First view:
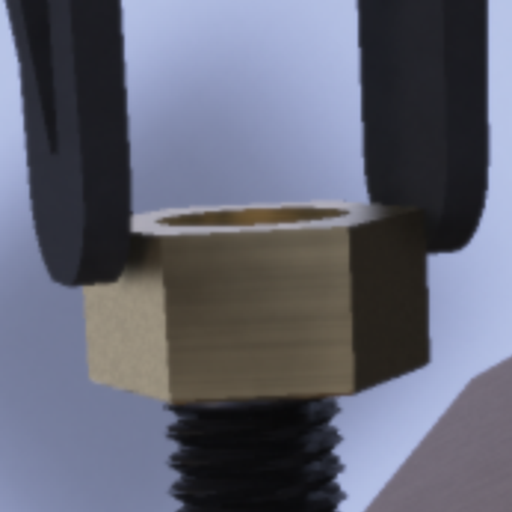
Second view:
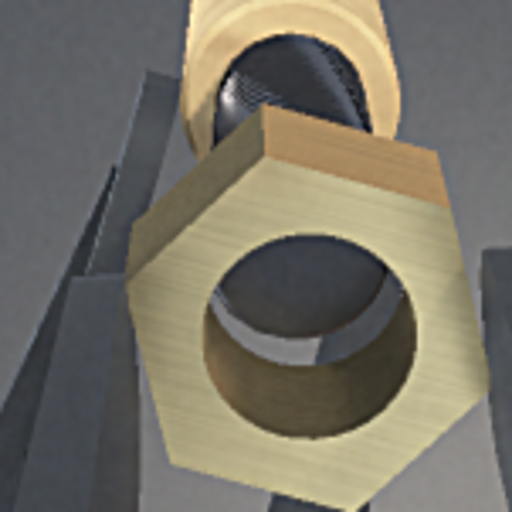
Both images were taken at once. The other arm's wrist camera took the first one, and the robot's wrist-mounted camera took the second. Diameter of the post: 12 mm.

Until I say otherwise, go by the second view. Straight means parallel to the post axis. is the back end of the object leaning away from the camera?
yes

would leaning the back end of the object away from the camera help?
no

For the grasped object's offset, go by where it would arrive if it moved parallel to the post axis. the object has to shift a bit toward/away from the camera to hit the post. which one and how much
toward, 1 mm

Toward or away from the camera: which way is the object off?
Away from the camera
